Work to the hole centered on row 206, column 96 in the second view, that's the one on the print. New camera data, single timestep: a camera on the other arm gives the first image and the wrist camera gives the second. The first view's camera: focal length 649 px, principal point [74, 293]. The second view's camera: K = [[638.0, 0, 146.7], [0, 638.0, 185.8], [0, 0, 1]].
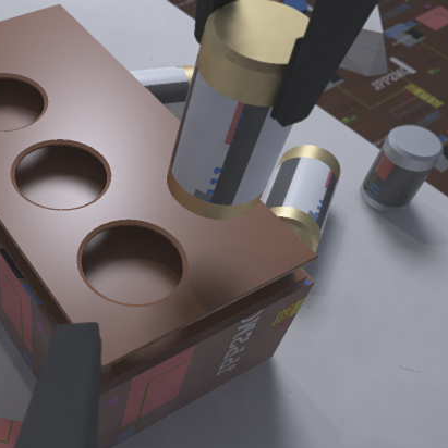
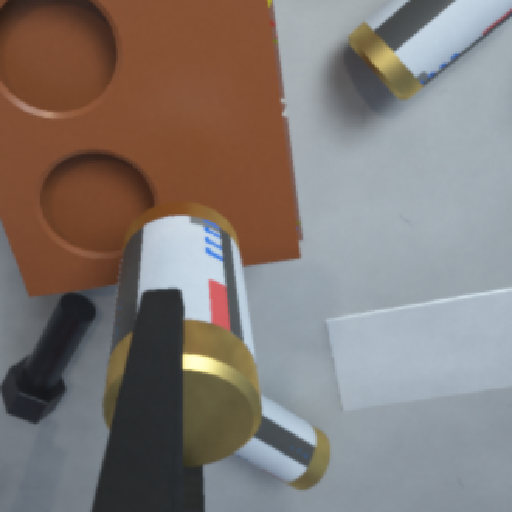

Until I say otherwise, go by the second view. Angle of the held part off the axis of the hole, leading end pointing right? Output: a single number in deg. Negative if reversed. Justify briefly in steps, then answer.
Leading end at [180, 247]
10 mm back along its center line: [180, 267]
If it were straight, that would be at [180, 266]
The difference has a component of 0.7 px right
At about 3.45 px/mm, that's 0.7 / 3.45 = 0.2 mm
Its back end leans asin(0.2 / 10) = 1° that way, so its leading end points left
Answer: -1
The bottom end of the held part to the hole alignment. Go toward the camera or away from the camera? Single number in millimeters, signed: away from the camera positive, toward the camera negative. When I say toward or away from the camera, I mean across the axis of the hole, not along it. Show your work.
The second view: leading end at [180, 247], hole at [96, 206]
The first view: leading end at [212, 187], hole at [132, 260]
Let g be the gap along the axis, d the offset away from the second view's camera, and s the offset to the right in the second view
s ≈ 28.8 mm
In the second view it looks 5.7 mm out along the axis: 0.51 g + 0.85 d - 0.11 s = 5.7
In the first view it looks 31.6 mm out along the axis: 0.63 g - 0.72 d + 0.29 s = 31.6
Solving: g = 29.0 mm, d = -6.9 mm
Answer: 6.9
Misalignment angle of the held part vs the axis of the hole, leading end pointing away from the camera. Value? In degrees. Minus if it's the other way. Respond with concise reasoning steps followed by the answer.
If it were straight, the held part would be seen about 33° from end-on
It's seen about 35° from end-on
Its back end leans 35 - 33 = 2° away from the camera, so its leading end points toward the camera
Answer: -2
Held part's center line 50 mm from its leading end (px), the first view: [252, 73]
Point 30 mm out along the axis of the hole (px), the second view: [84, 254]
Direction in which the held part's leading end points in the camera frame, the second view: [0.04, -0.50, 0.87]
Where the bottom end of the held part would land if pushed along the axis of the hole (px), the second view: [181, 200]
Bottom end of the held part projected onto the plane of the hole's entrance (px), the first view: [197, 238]
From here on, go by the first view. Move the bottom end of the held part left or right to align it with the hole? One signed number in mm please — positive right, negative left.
-22.8
